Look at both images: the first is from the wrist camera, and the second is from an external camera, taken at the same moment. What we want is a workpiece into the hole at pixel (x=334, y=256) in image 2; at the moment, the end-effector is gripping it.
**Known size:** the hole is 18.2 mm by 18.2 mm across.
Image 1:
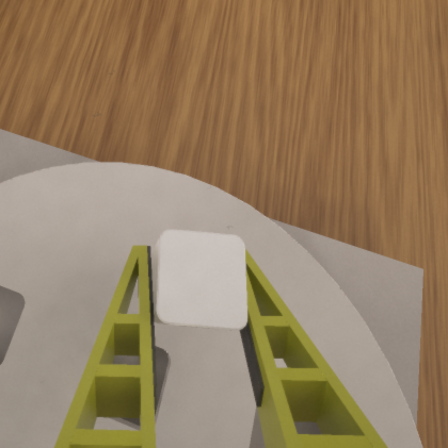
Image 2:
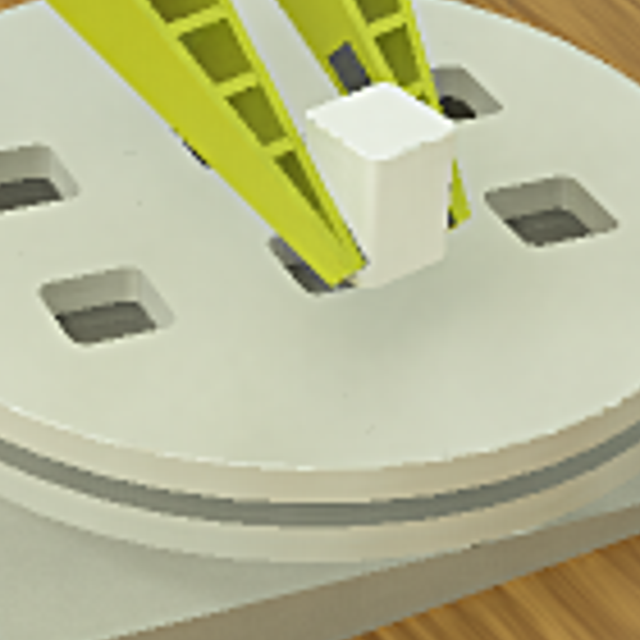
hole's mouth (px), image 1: (128, 379)
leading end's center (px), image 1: (187, 285)
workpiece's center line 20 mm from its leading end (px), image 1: (199, 278)
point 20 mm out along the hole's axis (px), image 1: (129, 388)
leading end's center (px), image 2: (371, 249)
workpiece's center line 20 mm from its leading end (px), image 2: (379, 138)
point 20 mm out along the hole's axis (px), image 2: (343, 152)
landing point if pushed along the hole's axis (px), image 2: (363, 343)
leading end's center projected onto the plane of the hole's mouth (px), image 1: (179, 290)
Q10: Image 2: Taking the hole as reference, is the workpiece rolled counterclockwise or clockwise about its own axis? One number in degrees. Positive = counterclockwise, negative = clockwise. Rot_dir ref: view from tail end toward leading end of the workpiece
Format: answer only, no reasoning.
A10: +14
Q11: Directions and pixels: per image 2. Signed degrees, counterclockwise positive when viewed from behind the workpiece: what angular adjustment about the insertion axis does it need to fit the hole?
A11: -14
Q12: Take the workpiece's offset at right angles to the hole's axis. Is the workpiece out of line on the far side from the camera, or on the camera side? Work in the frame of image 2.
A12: On the camera side, 24.0 mm.
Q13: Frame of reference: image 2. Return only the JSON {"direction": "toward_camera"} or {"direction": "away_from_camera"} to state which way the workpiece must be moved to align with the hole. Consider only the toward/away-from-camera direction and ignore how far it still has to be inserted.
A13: {"direction": "away_from_camera"}
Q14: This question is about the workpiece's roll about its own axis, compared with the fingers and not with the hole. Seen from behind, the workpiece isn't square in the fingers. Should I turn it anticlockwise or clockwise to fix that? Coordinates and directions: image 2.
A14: anticlockwise
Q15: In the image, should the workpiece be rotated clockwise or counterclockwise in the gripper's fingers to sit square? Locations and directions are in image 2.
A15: counterclockwise
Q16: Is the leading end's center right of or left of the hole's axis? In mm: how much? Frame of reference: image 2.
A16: right, 5.6 mm
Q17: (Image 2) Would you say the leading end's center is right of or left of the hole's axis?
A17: right
